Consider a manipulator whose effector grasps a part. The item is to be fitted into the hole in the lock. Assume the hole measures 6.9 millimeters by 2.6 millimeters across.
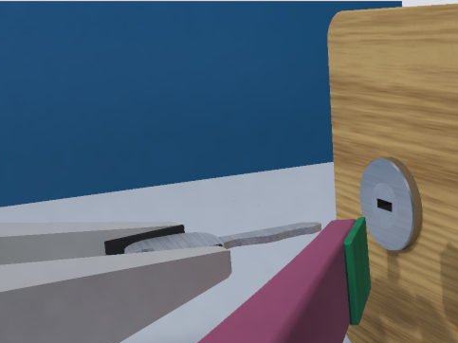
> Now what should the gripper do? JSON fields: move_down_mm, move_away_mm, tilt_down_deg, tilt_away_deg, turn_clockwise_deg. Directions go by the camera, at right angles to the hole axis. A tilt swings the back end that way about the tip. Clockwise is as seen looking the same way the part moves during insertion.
{"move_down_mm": -1.7, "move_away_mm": -3.8, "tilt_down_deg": 2, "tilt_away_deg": -5, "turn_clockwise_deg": 0}
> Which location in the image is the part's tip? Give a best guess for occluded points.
(319, 226)
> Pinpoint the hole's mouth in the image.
(384, 205)
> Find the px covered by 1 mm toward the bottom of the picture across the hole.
3.8
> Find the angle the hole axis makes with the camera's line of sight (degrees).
57°
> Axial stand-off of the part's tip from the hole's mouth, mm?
17.9 mm
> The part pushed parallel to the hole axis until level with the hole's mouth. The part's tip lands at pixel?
(378, 212)
